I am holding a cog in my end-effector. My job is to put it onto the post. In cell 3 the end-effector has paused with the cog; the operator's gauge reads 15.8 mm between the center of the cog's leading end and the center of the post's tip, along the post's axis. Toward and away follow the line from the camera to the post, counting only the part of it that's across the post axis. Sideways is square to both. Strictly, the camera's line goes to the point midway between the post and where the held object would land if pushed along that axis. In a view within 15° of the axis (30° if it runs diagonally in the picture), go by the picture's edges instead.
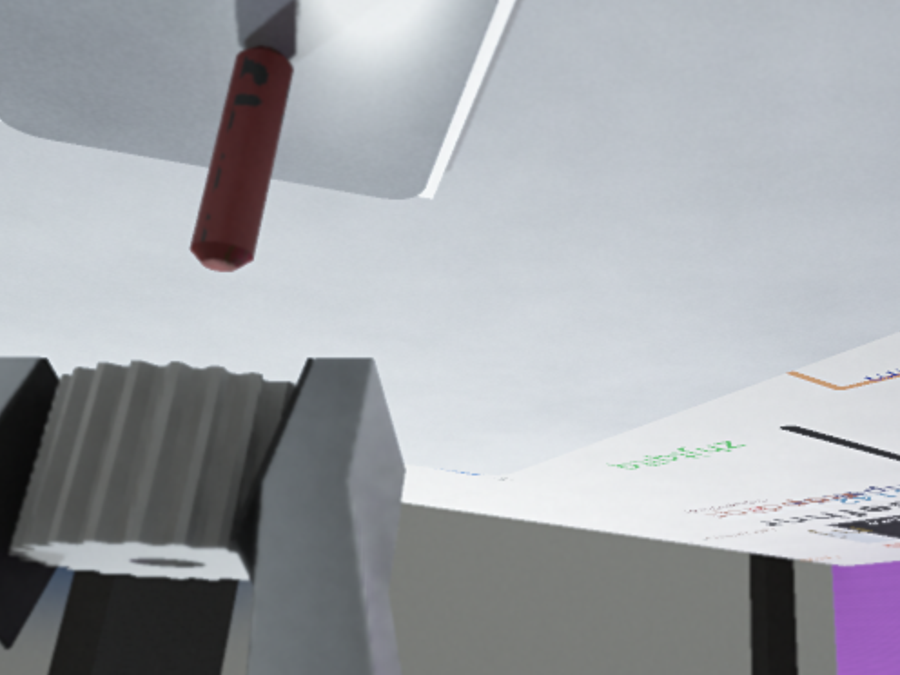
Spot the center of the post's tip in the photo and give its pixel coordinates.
(219, 266)
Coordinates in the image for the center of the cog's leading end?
(204, 400)
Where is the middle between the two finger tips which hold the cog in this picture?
(205, 417)
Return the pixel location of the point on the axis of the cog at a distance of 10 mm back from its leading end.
(185, 484)
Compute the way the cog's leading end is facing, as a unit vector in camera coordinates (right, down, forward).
[0.00, -0.90, 0.44]
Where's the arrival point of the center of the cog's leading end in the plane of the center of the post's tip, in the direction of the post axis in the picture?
(231, 279)
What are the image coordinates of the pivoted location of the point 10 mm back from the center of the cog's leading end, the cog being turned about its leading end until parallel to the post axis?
(186, 484)
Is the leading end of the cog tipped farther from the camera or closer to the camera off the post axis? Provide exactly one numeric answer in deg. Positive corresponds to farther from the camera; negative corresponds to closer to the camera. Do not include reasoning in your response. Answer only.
0.8
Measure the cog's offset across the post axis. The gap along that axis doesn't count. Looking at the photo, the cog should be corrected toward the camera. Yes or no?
Yes
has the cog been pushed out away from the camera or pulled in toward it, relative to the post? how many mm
pushed out away from the camera, 4 mm
